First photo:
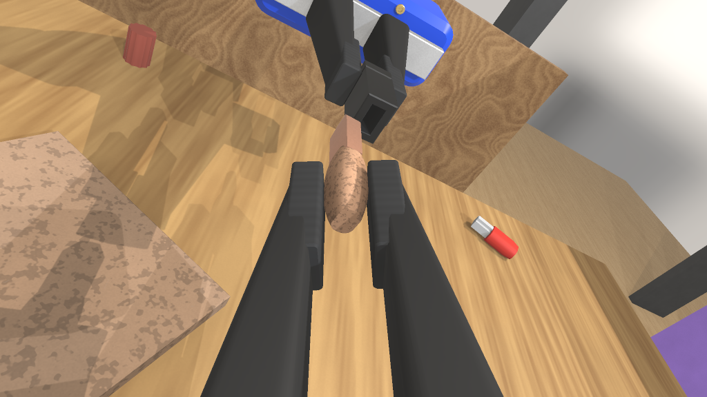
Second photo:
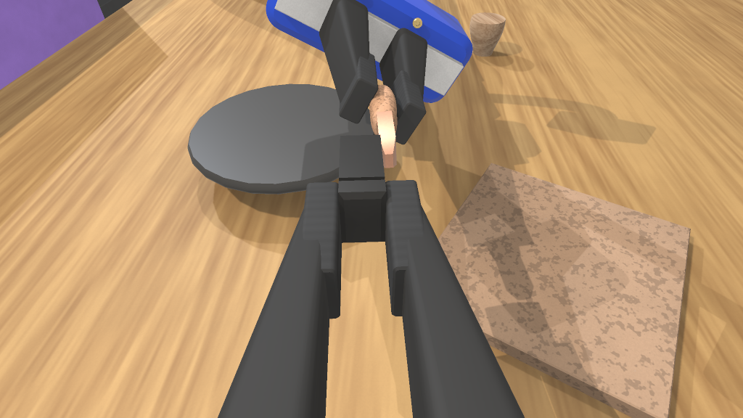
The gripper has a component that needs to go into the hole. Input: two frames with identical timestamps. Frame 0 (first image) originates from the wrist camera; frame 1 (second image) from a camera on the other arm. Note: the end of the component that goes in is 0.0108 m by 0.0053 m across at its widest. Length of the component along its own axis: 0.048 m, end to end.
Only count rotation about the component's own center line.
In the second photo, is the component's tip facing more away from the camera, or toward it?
Toward
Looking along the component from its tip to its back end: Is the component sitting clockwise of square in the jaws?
No
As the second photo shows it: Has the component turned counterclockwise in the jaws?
Yes
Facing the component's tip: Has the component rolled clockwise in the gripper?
No
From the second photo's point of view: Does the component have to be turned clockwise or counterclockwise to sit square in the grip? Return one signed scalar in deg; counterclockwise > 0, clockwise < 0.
-32
